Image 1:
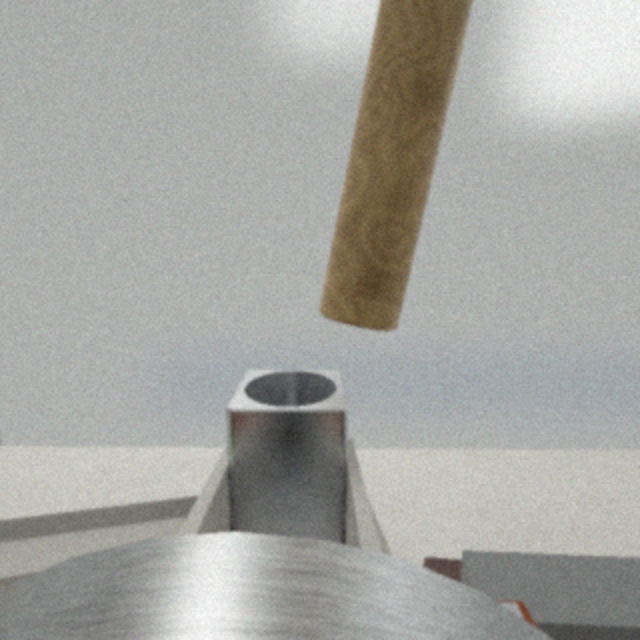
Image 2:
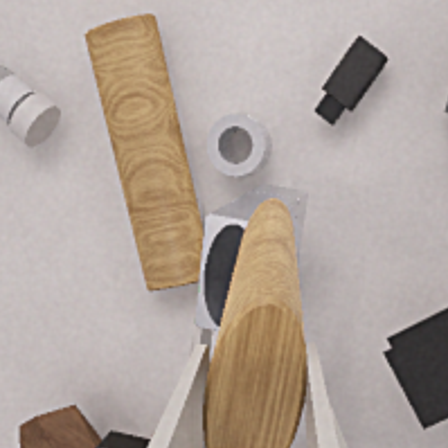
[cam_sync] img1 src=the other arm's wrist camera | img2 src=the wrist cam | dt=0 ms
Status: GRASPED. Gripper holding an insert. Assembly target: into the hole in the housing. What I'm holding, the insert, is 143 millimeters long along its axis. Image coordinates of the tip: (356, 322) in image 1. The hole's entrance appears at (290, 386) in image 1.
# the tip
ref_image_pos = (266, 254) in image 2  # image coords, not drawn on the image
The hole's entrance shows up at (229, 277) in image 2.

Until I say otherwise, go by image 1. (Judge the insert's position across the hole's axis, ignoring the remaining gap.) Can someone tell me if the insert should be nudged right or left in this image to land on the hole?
It should be nudged left.

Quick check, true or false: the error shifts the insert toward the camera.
False

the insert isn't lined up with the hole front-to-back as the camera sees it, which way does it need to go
forward, toward the camera

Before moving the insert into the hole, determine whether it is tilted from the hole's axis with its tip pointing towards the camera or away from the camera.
towards

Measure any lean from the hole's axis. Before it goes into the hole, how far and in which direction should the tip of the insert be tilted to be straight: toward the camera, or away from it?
2° away from the camera

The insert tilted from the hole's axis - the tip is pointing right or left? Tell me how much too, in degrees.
11° left

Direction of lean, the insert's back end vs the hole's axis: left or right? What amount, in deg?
11° right

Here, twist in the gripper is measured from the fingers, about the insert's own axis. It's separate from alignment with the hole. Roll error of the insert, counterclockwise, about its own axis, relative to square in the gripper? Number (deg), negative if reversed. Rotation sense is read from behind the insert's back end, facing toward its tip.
-11

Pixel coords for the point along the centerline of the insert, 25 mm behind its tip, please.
(379, 215)

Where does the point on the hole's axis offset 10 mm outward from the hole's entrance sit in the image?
(290, 342)

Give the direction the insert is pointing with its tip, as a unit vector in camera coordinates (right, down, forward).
[-0.19, 0.94, 0.29]

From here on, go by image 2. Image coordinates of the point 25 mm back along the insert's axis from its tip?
(264, 269)

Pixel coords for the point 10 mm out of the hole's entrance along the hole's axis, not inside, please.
(222, 283)

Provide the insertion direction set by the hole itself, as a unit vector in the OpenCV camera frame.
[0.21, -0.38, 0.90]

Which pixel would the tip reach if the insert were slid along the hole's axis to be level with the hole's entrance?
(273, 247)

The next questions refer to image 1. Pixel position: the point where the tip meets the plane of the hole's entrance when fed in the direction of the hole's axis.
(355, 375)

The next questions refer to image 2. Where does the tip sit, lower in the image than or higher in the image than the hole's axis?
higher

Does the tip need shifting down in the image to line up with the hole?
yes
